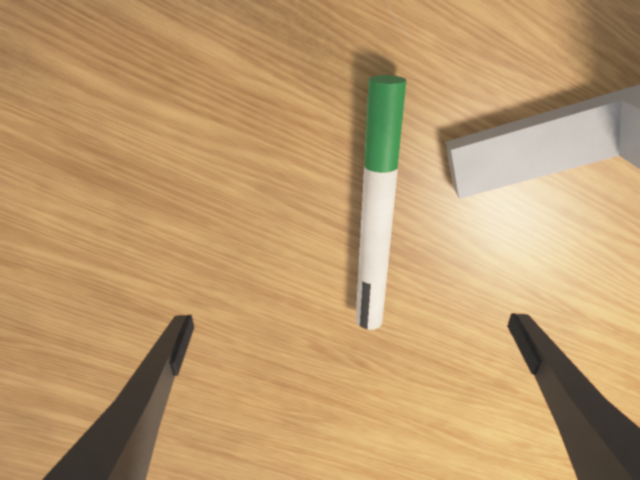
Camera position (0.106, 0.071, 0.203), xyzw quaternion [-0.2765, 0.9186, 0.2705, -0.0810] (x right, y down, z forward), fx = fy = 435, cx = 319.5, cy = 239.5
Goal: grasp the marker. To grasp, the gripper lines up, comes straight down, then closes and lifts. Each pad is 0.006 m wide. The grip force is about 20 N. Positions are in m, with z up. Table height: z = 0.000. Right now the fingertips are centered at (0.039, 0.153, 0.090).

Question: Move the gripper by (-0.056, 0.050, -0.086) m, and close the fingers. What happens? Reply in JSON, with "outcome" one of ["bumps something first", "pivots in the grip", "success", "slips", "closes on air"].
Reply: {"outcome": "success"}

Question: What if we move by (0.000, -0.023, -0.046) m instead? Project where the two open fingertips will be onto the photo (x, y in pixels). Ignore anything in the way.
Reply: (244, 208) and (509, 207)

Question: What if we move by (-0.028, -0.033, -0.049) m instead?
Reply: (312, 219) and (569, 218)
